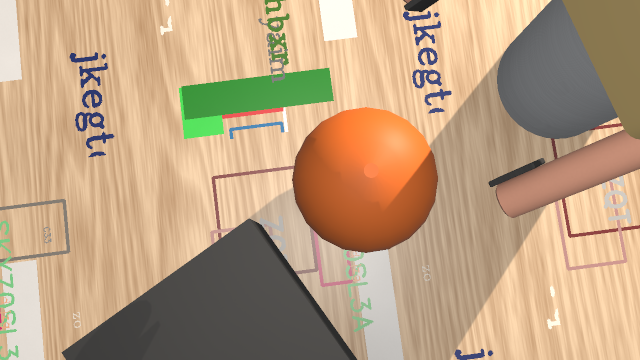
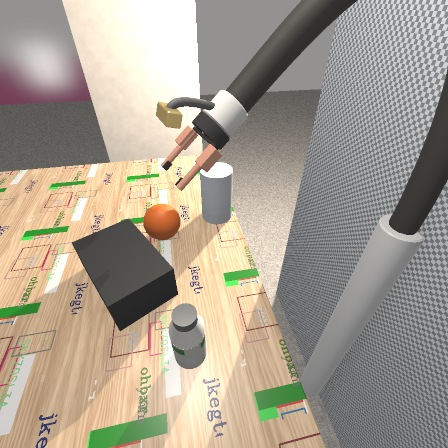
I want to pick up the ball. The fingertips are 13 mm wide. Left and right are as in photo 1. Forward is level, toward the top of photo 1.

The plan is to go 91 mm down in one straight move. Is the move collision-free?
No
